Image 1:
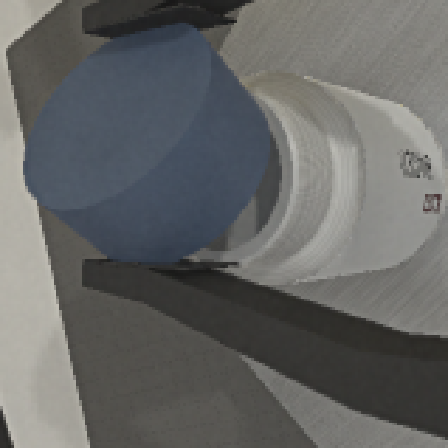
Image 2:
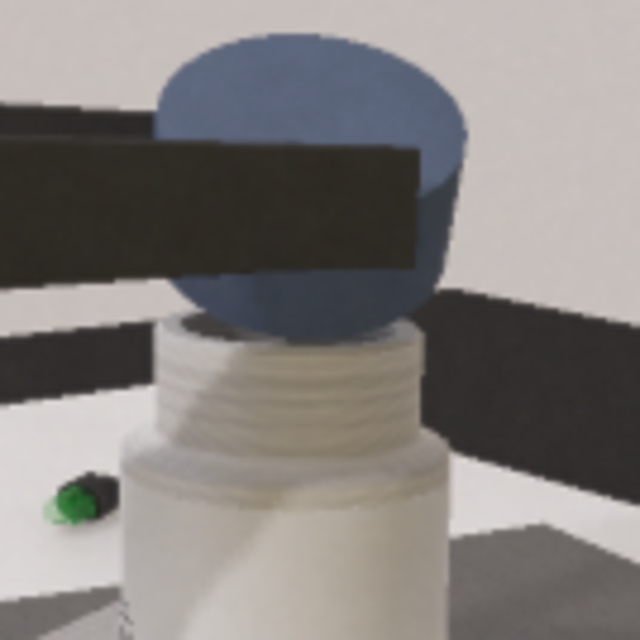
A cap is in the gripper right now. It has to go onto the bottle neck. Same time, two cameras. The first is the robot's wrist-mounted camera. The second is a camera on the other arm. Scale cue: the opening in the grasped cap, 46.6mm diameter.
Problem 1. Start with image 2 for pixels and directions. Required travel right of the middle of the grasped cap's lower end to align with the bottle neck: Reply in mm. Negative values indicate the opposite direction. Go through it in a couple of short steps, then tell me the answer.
Leading end at (299, 240), bottle neck at (289, 325)
Gap along the axis ≈ 14.3 mm
Pushed straight on, it lands at (296, 324)
Its miss has a component of 7.1 px right
Scale that way ≈ 5.91 px/mm
Offset = 7.1 / 5.91 = 1.2 mm
Answer: -1.2

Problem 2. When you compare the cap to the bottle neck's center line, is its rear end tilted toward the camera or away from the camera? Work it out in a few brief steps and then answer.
If it were straight, the cap would be seen about 83° from end-on
It's seen about 51° from end-on
Its rear end leans 83 - 51 = 32° toward the camera, so its leading end points away from the camera
Answer: toward

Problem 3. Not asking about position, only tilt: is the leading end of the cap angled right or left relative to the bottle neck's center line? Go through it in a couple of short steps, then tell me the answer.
Leading end at (299, 240)
20 mm back along its center line: (309, 142)
If it were straight, that would be at (304, 119)
The difference has a component of 6.5 px right
At about 6.11 px/mm, that's 6.5 / 6.11 = 1.1 mm
Its rear end leans asin(1.1 / 20) = 3° that way, so its leading end points left
Answer: left
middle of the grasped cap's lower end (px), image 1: (175, 173)
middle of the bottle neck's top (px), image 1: (217, 174)
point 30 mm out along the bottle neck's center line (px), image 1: (130, 169)
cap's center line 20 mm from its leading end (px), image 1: (124, 122)
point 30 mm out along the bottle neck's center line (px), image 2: (295, 145)
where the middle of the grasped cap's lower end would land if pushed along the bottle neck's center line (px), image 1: (213, 175)
